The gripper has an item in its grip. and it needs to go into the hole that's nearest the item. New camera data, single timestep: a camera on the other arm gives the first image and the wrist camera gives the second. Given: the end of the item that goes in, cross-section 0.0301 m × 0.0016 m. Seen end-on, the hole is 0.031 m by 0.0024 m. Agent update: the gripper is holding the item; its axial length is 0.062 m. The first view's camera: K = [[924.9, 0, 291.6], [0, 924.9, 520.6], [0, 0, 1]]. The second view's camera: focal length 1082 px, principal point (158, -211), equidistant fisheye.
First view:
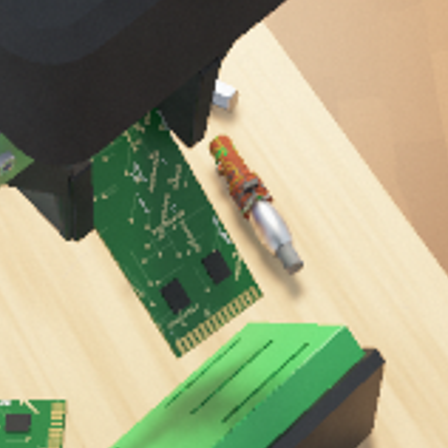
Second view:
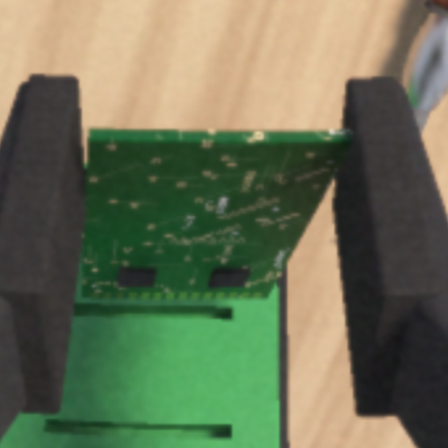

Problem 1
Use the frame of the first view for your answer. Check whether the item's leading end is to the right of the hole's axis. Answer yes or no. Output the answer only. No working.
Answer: Yes
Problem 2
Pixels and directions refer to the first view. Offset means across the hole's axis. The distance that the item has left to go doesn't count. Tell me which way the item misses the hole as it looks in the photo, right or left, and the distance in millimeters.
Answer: Right, 5.7 millimeters
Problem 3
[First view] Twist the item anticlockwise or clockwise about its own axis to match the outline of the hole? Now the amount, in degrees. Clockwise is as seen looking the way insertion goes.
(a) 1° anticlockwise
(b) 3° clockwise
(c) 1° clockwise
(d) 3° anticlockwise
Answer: b
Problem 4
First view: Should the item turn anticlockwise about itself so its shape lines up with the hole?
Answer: No
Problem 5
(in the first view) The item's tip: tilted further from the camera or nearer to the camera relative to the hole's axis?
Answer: Nearer
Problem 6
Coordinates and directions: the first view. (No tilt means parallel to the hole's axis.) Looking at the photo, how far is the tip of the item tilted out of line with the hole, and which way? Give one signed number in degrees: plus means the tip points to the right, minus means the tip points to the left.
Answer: -5°
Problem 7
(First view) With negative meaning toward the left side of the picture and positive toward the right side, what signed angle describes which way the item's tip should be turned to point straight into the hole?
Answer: +5°
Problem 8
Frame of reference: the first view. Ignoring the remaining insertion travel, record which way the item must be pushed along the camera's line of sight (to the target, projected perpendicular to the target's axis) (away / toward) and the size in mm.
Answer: Toward, 1.1 mm
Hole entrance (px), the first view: (232, 376)
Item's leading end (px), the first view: (221, 326)
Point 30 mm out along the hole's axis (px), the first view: (164, 287)
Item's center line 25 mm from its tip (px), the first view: (170, 243)
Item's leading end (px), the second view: (174, 295)
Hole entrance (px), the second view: (142, 311)
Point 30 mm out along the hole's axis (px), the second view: (134, 257)
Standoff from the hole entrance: 12.5 mm
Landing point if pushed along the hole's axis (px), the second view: (175, 315)
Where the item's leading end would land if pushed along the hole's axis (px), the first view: (248, 363)
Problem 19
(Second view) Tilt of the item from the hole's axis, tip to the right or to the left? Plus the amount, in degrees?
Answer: 6° left
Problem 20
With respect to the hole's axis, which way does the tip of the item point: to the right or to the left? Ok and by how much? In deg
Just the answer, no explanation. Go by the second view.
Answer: 6° left
